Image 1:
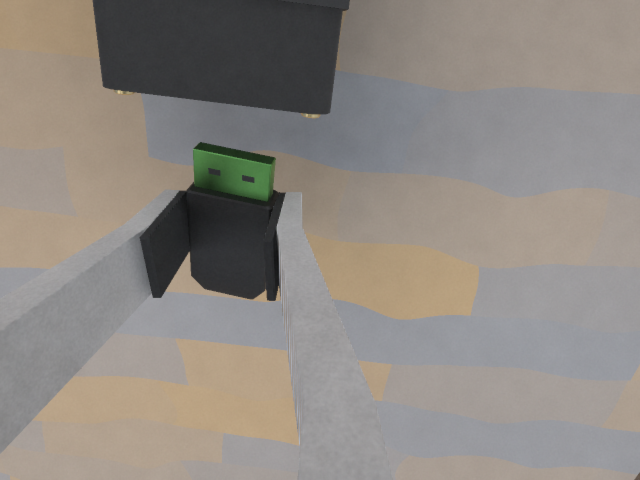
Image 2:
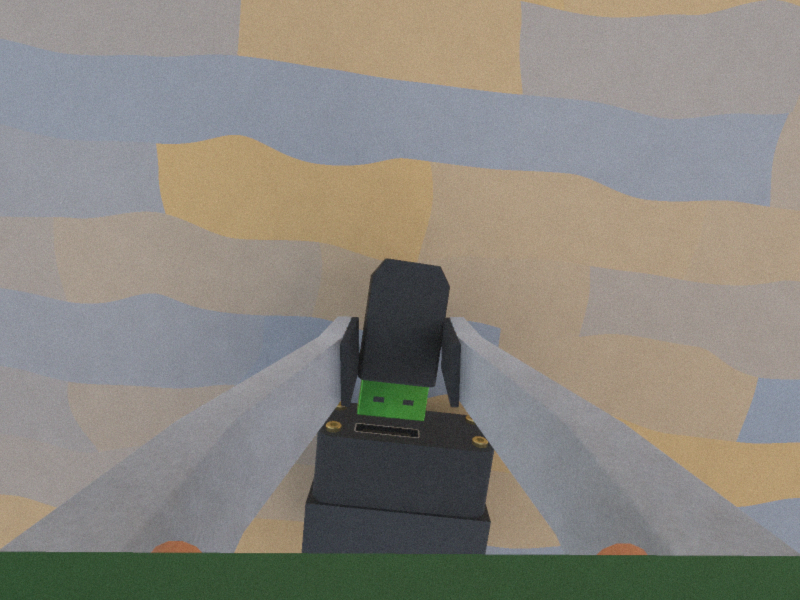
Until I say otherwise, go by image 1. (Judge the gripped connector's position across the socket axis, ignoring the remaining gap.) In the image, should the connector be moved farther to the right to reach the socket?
Yes
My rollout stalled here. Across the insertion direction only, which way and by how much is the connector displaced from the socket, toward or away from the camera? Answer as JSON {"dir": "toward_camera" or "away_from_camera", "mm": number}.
{"dir": "toward_camera", "mm": 12}
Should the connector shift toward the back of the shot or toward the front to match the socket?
Toward the back
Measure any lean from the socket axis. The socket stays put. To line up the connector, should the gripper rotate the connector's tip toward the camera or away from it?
Rotate the tip 9° away from the camera.
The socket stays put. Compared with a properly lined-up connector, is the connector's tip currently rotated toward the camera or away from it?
The tip is rotated 9° toward the camera.
